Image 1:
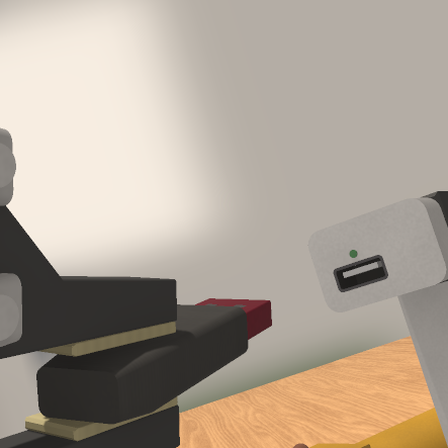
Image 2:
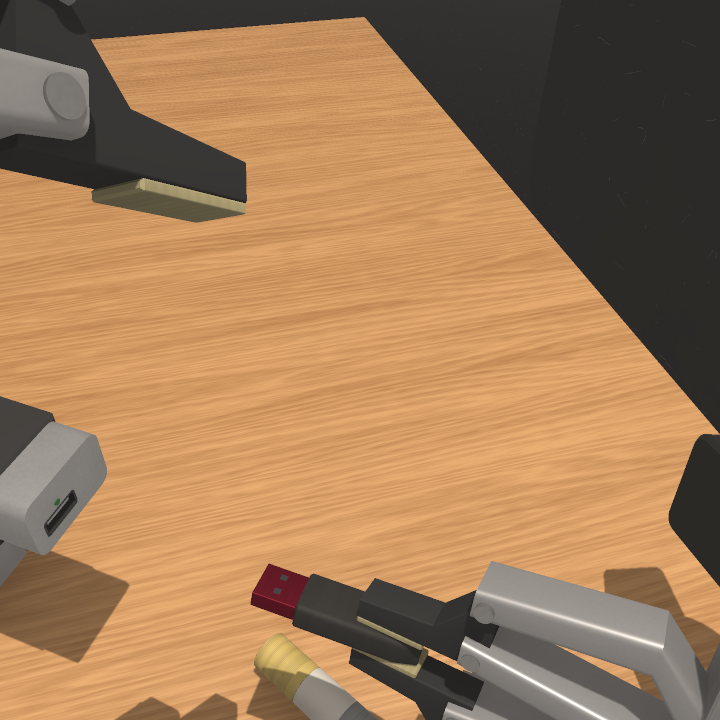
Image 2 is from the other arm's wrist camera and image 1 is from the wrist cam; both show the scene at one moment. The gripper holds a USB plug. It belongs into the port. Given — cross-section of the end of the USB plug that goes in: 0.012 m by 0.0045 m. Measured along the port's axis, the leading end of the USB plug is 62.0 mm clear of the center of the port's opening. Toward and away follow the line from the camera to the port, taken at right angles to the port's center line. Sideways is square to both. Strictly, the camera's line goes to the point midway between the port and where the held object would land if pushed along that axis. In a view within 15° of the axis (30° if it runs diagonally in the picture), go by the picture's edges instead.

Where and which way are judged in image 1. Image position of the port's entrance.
(360, 273)
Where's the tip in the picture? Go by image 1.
(240, 311)
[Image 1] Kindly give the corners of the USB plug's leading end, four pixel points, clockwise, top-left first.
(208, 298), (271, 299), (272, 326), (210, 323)
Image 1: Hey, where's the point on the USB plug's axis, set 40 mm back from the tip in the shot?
(103, 381)
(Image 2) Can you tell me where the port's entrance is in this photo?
(61, 512)
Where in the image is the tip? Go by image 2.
(259, 583)
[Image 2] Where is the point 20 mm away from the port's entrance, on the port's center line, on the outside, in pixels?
(121, 534)
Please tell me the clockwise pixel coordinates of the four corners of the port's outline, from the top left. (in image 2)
(72, 491), (76, 501), (49, 534), (45, 524)
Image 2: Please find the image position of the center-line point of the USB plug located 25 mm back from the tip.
(348, 615)
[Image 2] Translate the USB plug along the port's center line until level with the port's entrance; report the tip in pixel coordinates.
(62, 512)
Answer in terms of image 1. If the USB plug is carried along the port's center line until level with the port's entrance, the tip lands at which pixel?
(363, 275)
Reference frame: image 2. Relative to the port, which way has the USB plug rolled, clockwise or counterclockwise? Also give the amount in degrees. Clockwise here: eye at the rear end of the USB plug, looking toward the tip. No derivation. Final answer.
clockwise, 18°
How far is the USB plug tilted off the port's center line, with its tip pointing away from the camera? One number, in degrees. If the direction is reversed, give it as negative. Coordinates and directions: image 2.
-6
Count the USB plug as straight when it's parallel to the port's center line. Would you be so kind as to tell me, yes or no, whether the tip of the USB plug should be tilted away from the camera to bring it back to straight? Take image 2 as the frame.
Yes
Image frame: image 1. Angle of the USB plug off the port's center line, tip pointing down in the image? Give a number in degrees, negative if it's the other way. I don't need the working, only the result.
-5
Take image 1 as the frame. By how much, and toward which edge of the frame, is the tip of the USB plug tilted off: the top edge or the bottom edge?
5° toward the top edge
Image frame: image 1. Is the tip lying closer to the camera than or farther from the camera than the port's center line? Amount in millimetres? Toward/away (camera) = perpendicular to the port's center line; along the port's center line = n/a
closer, 0.6 mm
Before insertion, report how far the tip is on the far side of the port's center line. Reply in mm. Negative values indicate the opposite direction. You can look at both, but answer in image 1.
-0.6
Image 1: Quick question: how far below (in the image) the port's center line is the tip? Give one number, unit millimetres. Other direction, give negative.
+0.6
